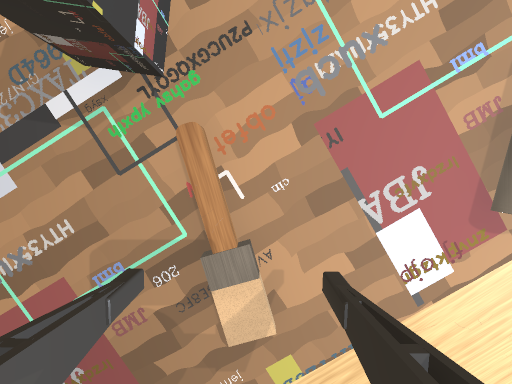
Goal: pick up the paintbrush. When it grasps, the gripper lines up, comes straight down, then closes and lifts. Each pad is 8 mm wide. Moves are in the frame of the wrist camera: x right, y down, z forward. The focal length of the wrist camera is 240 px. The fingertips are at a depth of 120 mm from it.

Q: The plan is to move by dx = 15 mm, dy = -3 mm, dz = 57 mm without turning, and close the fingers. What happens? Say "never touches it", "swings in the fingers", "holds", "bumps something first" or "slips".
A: holds

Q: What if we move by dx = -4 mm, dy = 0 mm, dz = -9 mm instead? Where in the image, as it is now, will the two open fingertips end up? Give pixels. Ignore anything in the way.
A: [127, 285] and [320, 289]

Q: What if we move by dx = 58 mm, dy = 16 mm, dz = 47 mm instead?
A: [259, 277] and [386, 279]
